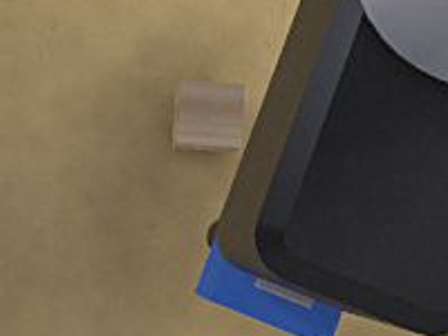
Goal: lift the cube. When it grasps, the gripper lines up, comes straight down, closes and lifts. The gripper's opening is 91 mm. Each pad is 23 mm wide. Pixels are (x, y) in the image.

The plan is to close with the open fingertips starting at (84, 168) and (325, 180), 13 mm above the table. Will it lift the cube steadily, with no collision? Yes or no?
No
